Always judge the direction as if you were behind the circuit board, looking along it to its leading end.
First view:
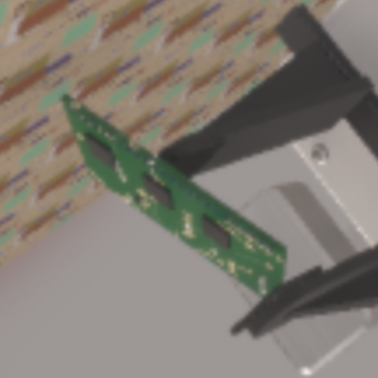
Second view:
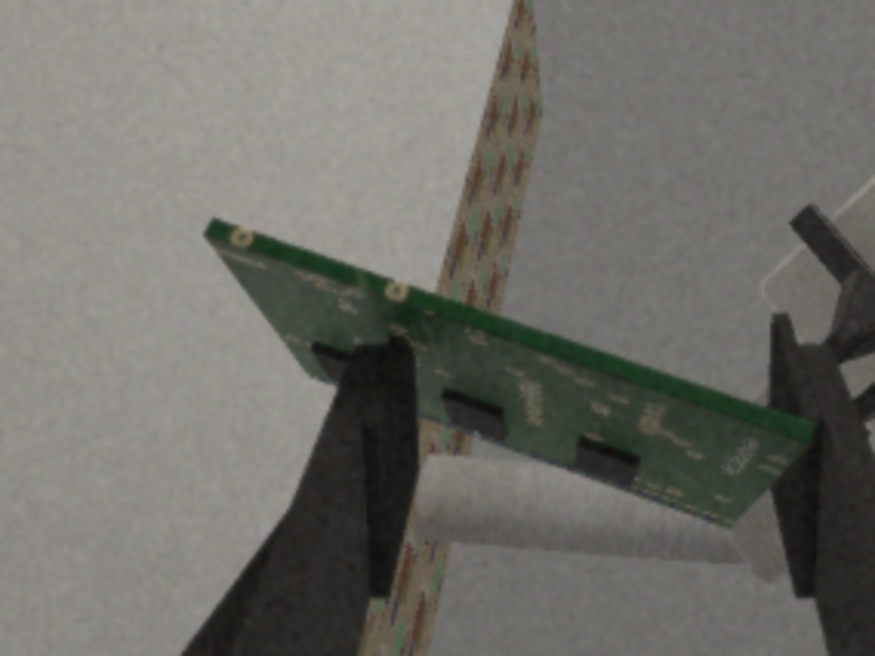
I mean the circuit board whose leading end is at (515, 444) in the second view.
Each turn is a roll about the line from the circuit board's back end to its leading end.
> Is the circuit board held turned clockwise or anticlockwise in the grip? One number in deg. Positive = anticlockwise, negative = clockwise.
-18
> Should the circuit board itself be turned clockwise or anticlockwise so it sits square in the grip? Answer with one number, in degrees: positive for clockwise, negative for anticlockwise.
-18
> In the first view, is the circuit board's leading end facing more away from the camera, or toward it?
toward
